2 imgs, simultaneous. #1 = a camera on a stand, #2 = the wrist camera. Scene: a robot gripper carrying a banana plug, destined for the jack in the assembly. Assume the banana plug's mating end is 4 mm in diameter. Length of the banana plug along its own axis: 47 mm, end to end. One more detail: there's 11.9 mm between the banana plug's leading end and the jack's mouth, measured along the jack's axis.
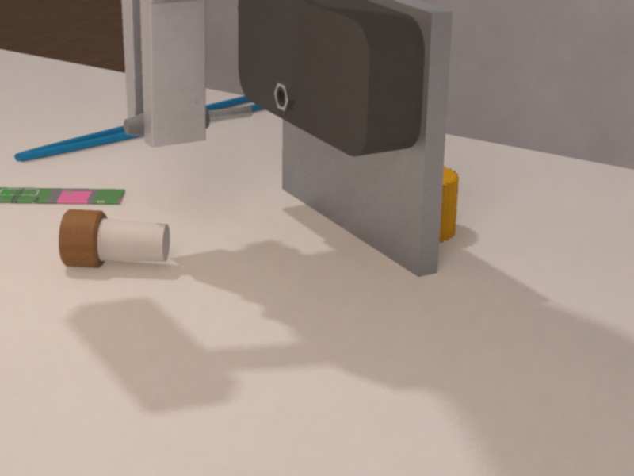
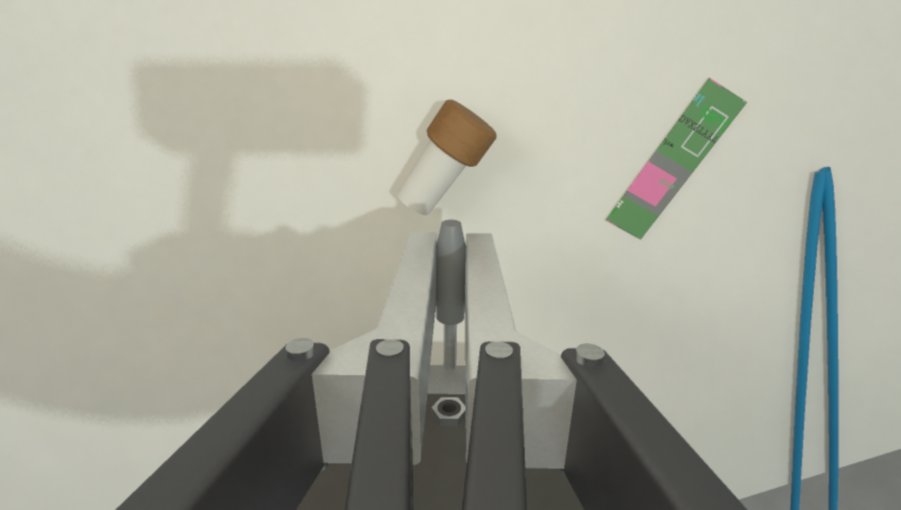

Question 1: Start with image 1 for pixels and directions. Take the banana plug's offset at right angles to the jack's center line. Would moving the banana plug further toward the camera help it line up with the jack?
Yes

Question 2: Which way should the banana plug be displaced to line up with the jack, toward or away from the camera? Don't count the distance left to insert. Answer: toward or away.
toward

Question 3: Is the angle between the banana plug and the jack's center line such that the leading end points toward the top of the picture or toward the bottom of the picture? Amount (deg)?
0°
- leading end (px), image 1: (251, 111)
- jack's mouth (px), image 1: (281, 96)
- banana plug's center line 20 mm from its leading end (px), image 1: (199, 117)
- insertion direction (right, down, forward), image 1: [0.87, -0.16, 0.46]
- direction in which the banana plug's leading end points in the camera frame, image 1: [0.87, -0.16, 0.46]
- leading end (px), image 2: (449, 368)
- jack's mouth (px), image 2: (449, 407)
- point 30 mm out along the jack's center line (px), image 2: (450, 324)
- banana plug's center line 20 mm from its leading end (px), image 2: (450, 311)
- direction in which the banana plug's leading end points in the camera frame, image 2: [-0.01, 0.91, 0.42]
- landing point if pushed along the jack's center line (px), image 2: (449, 398)
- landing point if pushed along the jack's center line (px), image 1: (280, 107)

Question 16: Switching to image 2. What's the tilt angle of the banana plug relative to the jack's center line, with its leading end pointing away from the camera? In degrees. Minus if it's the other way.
0
